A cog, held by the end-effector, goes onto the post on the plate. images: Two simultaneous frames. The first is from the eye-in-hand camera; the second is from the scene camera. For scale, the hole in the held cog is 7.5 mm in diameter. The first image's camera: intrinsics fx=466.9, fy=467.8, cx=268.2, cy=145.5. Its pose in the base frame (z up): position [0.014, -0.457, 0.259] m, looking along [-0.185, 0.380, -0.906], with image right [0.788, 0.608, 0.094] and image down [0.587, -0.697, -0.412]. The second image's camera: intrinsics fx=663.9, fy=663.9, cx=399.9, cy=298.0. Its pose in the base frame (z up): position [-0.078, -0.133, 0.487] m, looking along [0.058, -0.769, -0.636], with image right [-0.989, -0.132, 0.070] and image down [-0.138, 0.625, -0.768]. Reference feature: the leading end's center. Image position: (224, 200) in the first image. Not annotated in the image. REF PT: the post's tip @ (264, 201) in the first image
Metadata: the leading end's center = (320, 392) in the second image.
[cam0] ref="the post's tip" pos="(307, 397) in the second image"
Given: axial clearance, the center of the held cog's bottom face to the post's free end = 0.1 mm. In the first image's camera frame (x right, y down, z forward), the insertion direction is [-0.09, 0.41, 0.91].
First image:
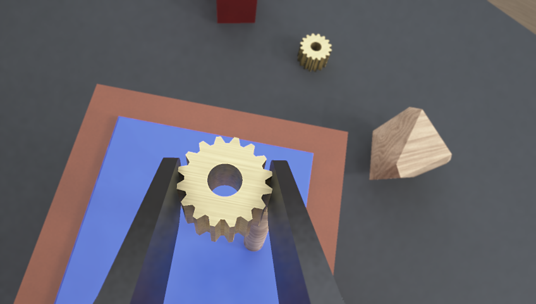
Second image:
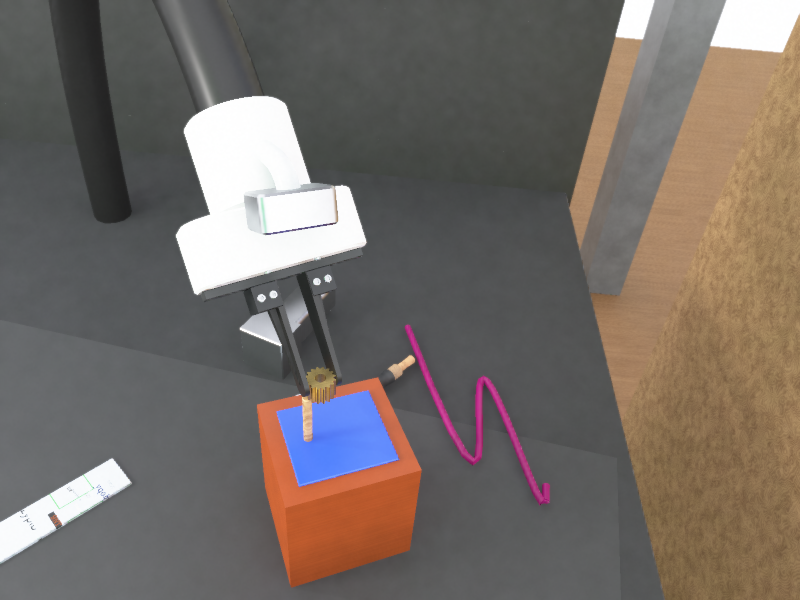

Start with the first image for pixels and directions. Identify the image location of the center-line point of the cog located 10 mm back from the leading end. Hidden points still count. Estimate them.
(224, 186)
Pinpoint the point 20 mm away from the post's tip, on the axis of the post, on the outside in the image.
(273, 171)
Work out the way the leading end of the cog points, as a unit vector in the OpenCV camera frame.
[-0.09, 0.41, 0.91]
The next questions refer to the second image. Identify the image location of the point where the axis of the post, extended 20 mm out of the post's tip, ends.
(306, 376)
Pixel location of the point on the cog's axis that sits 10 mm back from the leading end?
(320, 382)
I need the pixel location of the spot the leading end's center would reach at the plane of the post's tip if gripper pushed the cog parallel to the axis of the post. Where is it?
(320, 392)
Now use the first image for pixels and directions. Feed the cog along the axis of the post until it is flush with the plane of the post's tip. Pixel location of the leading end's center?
(224, 200)
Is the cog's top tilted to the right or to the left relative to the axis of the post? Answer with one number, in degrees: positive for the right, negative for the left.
0
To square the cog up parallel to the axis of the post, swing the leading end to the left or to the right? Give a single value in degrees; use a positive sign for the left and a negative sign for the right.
0
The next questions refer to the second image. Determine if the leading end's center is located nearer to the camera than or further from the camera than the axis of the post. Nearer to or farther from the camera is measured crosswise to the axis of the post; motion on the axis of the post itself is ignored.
further
